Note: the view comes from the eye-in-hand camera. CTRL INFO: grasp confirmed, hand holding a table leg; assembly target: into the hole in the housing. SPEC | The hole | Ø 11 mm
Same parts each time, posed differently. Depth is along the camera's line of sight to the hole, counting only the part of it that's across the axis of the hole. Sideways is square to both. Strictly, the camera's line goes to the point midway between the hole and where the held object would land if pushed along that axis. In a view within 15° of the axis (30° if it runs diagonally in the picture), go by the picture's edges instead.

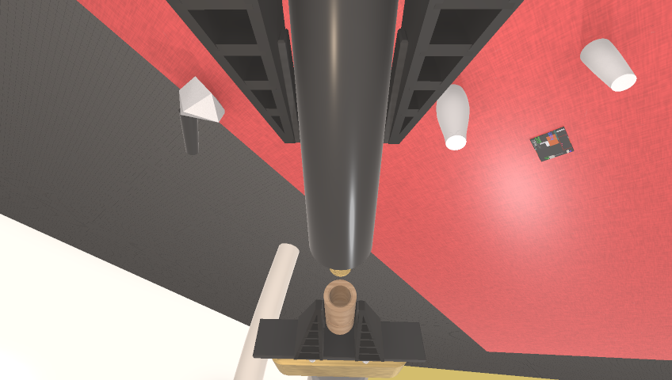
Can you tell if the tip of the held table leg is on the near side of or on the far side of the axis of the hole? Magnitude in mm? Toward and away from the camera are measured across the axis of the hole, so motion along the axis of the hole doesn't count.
0.0 mm
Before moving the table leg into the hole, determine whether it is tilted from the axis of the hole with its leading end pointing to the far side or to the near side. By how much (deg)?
0°
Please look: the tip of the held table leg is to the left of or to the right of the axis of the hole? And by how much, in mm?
0.0 mm
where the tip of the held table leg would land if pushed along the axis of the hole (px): x=340, y=294
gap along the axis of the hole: 28.2 mm

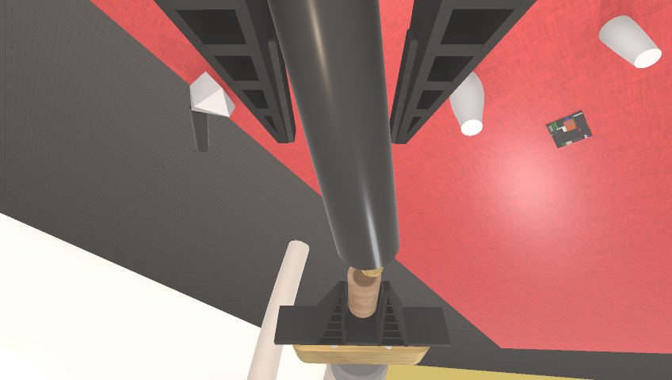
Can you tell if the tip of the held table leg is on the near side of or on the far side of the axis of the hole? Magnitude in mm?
6.0 mm to the near side
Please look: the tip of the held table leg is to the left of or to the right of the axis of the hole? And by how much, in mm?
3.1 mm right
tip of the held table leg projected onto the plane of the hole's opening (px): x=369, y=287
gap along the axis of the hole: 19.4 mm

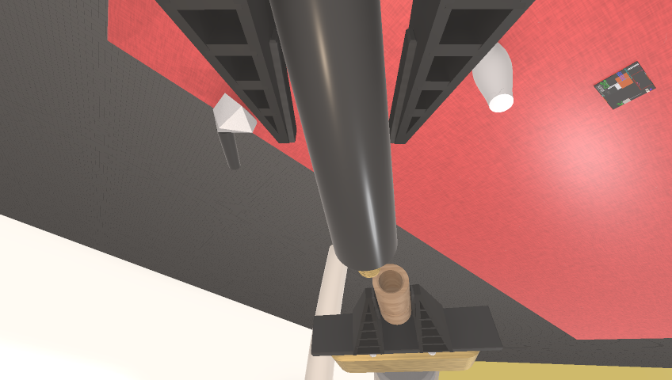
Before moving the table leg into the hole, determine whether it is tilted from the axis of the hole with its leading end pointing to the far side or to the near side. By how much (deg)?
0°
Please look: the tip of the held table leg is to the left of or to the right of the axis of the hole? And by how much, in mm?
7.8 mm left
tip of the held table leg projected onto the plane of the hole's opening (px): x=373, y=282
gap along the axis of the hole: 14.2 mm

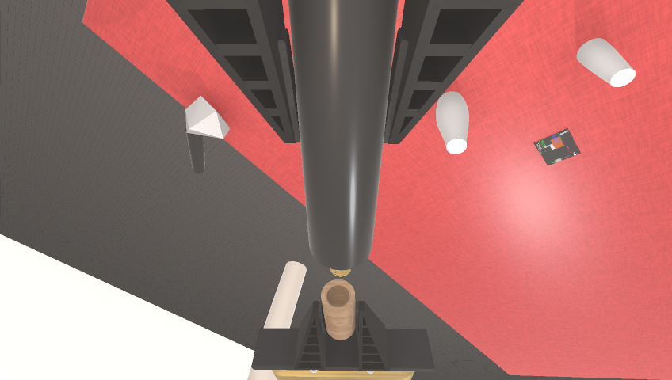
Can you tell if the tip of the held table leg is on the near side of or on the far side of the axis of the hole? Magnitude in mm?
0.4 mm to the far side
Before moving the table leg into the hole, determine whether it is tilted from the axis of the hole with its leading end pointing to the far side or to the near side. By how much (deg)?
4° to the far side
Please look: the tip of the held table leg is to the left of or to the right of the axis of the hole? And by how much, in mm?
2.1 mm right
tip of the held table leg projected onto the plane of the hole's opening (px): x=342, y=293
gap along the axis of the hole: 22.9 mm

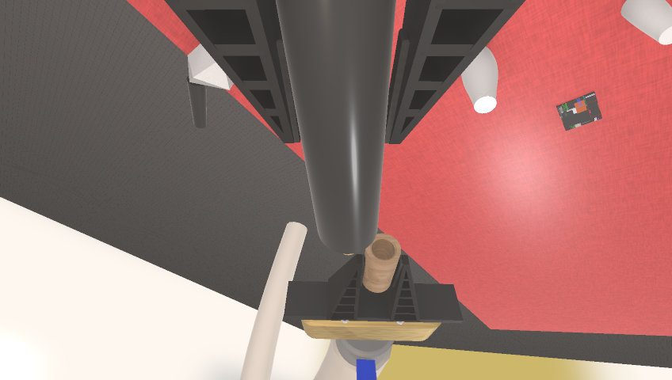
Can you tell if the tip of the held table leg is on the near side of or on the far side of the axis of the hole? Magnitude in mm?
4.9 mm to the near side
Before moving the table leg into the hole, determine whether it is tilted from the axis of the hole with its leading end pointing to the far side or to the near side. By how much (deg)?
7° to the far side
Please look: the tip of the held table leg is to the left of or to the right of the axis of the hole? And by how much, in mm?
16.2 mm left
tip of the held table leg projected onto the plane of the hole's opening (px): x=348, y=251
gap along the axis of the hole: 5.4 mm

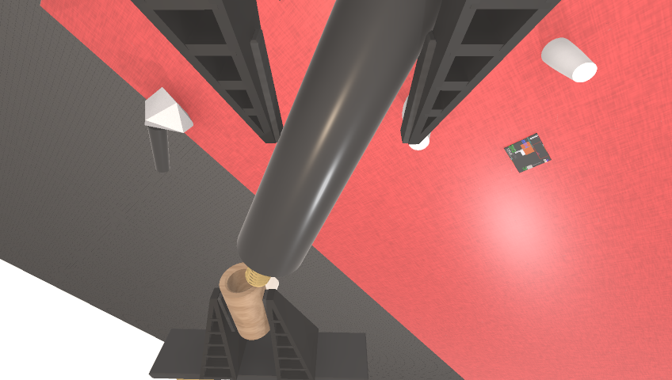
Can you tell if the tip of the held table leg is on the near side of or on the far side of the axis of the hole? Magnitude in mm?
3.4 mm to the near side
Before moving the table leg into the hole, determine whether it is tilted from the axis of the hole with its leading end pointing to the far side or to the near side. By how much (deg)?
12° to the far side
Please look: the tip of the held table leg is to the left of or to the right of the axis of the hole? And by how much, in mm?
6.1 mm right
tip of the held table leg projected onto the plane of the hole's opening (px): x=258, y=279
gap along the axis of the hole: 2.1 mm
